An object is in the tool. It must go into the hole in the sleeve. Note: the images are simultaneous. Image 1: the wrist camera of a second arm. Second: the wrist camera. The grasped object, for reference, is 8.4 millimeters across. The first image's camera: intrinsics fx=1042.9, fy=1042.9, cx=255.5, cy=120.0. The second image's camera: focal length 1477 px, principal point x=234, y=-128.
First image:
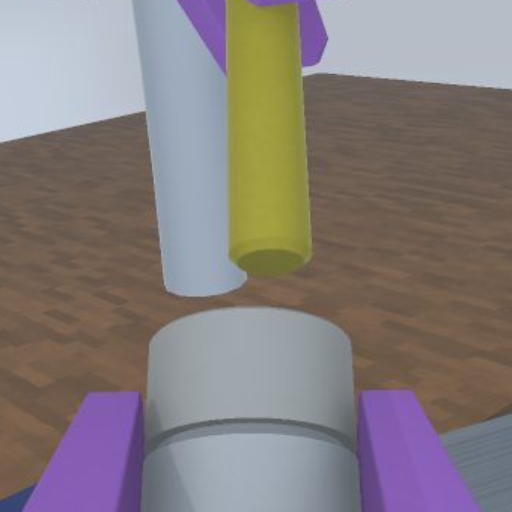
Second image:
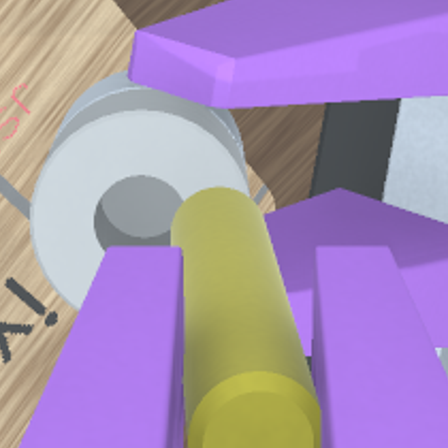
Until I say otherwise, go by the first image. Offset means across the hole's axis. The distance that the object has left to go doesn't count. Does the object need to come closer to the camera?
No.
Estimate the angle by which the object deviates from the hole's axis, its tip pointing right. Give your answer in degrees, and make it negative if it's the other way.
+0.9
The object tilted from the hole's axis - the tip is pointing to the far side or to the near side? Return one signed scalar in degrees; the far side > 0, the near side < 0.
+2.7
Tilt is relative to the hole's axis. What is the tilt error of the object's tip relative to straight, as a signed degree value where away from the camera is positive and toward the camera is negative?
+2.7°
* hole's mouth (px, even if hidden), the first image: x=250, y=345
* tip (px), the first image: x=270, y=262
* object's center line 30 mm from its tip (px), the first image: x=262, y=19
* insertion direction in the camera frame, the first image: [0.01, 0.83, -0.56]
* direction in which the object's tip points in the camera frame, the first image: [0.02, 0.86, -0.52]
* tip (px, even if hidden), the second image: x=217, y=231
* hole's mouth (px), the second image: x=140, y=221
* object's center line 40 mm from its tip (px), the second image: x=256, y=436
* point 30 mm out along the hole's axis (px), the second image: x=125, y=340
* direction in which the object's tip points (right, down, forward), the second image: [-0.07, -0.07, 1.00]
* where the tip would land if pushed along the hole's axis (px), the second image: x=216, y=212
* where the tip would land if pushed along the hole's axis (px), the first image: x=271, y=319
